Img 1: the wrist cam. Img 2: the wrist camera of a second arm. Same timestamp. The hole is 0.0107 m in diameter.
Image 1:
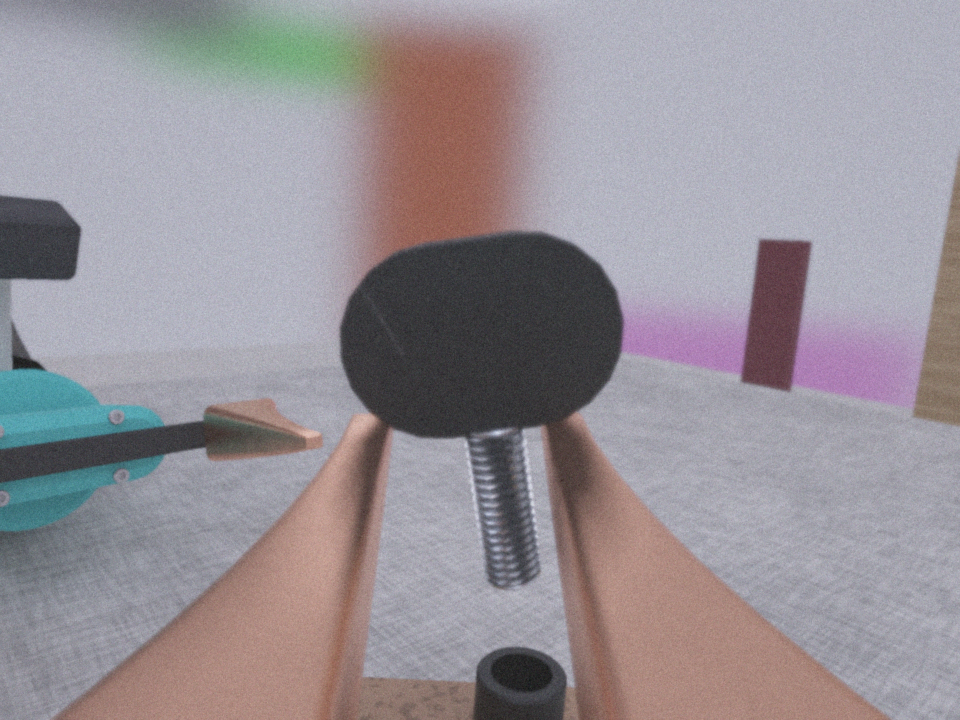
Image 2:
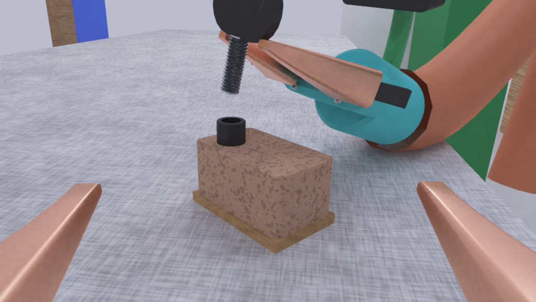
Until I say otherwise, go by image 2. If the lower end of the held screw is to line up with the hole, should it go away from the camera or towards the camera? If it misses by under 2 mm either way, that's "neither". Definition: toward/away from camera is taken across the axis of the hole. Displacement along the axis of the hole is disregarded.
away

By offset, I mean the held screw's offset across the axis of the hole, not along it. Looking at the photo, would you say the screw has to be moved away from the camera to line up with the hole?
Yes

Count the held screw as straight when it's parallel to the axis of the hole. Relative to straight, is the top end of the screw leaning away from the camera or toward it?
It leans 6 degrees toward the camera.

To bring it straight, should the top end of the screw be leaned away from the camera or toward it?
Lean it 6 degrees away from the camera.
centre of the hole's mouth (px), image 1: (521, 672)
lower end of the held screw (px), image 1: (513, 575)
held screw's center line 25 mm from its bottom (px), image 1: (495, 439)
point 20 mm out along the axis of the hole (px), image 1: (530, 563)
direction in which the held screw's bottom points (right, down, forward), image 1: [0.13, 0.96, 0.26]
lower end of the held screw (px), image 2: (229, 91)
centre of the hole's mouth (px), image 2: (231, 120)
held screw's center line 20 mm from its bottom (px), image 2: (236, 52)
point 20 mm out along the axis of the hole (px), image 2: (230, 82)
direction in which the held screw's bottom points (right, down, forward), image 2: [-0.22, 0.88, 0.41]
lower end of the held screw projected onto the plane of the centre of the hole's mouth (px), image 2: (229, 122)
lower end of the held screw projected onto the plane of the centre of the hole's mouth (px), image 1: (506, 661)
